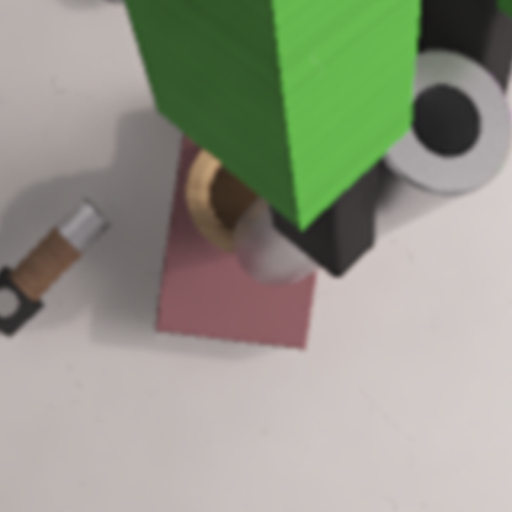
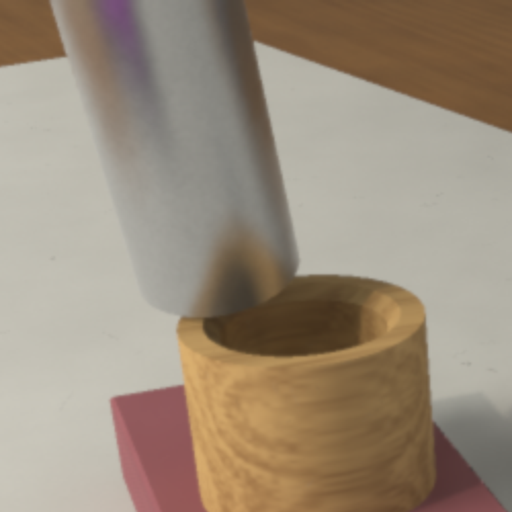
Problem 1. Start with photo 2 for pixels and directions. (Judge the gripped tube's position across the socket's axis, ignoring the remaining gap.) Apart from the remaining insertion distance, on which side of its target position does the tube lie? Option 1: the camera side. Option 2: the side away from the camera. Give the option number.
2
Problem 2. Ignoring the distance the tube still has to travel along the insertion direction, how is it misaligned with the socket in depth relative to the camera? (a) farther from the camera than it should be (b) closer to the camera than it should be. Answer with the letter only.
a
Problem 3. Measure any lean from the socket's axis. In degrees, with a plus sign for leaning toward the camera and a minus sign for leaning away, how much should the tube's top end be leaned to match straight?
-13°
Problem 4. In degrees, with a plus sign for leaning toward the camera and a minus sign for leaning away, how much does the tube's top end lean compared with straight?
+13°
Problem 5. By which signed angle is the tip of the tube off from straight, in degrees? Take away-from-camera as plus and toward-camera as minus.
+13°
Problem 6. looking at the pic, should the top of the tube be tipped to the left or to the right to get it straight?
right
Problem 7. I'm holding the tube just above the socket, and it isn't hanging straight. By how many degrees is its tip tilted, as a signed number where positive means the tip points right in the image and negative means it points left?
6°
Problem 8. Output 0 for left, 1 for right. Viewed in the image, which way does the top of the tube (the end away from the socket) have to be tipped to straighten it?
1
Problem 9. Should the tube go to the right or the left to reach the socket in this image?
The right
